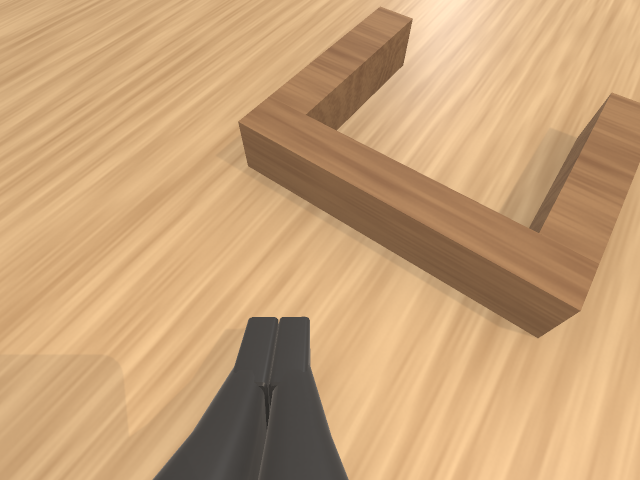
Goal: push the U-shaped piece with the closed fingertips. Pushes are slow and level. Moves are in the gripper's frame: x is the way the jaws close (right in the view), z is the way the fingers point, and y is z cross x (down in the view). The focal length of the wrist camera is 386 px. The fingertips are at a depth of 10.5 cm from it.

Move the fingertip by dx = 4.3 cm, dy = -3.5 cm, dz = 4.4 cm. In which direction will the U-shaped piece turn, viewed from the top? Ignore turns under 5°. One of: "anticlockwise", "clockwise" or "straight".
straight

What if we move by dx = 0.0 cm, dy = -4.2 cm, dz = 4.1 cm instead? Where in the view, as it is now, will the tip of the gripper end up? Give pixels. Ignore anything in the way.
(285, 164)
